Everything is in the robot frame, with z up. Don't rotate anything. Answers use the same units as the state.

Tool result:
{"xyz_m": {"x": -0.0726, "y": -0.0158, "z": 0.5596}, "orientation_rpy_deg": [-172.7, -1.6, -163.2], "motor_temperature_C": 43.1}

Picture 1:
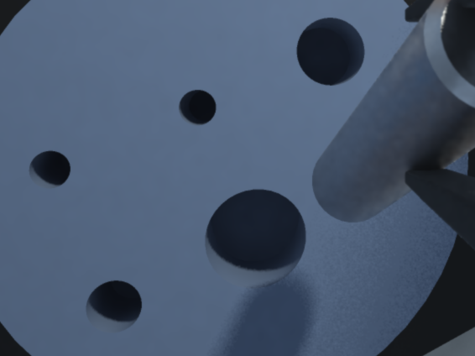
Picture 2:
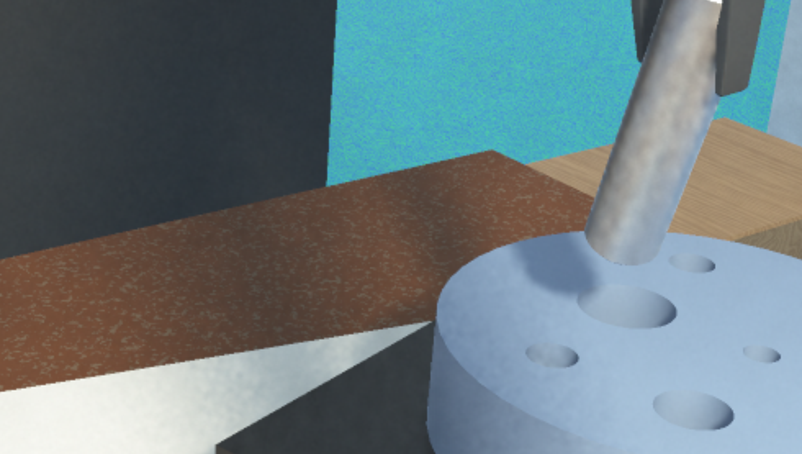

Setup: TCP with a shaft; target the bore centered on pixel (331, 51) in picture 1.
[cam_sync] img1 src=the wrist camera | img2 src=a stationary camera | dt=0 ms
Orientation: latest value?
[-172.7, -1.6, -163.2]
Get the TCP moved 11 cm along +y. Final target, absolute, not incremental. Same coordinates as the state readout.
{"x": -0.0726, "y": 0.0942, "z": 0.5596}
